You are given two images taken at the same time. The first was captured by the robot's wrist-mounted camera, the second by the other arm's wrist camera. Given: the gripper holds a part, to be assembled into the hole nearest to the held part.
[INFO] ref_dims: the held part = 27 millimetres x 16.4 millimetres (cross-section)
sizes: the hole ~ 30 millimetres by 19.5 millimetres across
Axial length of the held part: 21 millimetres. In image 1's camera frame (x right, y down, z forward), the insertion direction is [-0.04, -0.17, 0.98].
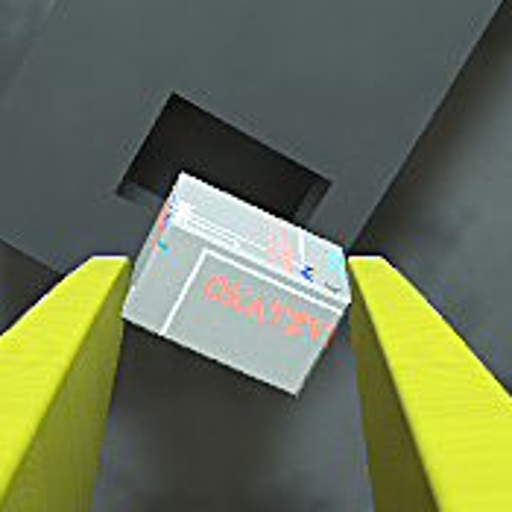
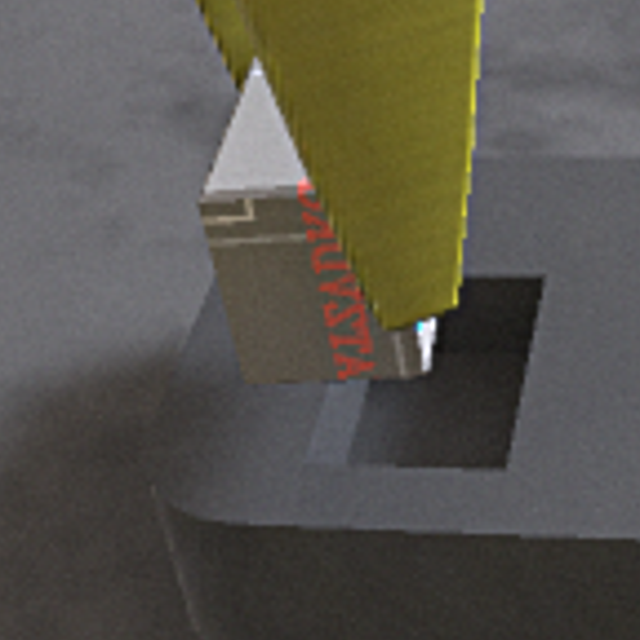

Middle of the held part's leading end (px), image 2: (357, 295)
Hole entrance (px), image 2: (430, 365)
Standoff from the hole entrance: 12.9 mm
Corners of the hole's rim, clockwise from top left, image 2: (365, 273), (545, 276), (506, 470), (303, 463)
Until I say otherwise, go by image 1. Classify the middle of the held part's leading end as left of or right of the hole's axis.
Right
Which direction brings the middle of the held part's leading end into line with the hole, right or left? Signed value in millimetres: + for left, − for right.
2.0
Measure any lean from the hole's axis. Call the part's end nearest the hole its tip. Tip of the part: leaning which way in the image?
Right
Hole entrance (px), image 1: (223, 188)
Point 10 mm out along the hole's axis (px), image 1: (223, 207)
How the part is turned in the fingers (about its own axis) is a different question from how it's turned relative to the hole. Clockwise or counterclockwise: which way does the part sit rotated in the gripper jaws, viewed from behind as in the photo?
Clockwise
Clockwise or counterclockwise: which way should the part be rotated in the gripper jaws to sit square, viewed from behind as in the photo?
Counterclockwise
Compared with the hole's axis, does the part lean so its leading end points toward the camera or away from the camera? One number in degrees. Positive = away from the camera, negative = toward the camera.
-1
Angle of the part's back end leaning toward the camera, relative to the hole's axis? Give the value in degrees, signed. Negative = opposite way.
-1
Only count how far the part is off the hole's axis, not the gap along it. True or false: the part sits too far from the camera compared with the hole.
True
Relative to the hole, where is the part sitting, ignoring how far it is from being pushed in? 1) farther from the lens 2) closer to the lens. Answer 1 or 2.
1
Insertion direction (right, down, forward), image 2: [0.06, 0.73, 0.68]
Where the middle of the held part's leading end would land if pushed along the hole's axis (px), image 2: (374, 397)
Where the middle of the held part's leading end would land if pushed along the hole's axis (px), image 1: (236, 227)
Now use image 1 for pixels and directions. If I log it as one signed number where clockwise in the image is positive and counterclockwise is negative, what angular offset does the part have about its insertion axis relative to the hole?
-4°
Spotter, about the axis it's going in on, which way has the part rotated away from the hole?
Counterclockwise
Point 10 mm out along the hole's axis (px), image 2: (419, 286)
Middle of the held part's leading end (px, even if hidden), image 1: (238, 254)
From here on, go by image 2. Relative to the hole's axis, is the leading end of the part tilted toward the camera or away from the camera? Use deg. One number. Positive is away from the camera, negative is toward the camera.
-2
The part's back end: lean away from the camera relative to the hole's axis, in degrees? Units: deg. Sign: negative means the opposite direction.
2
